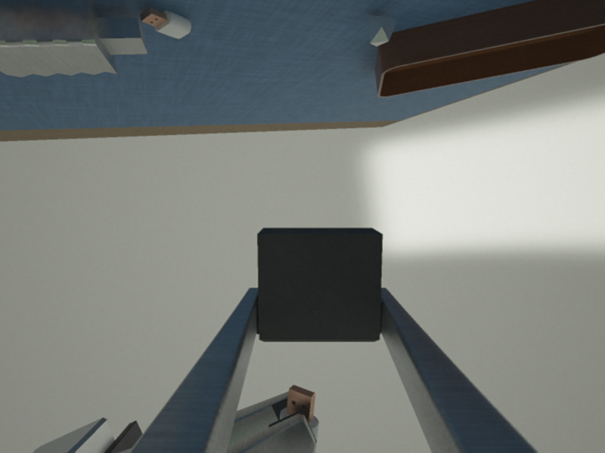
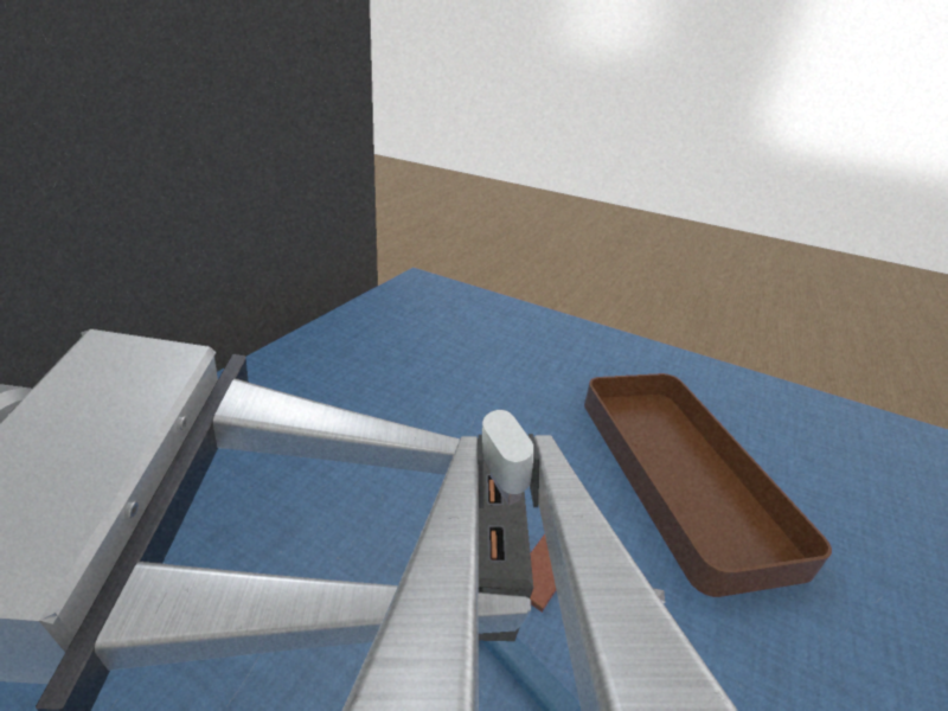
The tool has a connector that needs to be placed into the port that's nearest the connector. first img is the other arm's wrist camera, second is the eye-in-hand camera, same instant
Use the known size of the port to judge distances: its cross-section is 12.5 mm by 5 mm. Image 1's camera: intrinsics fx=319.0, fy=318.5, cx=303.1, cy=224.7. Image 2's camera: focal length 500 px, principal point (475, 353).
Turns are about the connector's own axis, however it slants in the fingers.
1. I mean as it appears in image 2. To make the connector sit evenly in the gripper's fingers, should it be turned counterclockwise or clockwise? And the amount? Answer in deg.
Clockwise, 28 degrees

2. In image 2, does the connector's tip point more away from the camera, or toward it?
Away

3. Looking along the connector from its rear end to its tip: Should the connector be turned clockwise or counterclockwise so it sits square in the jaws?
Clockwise
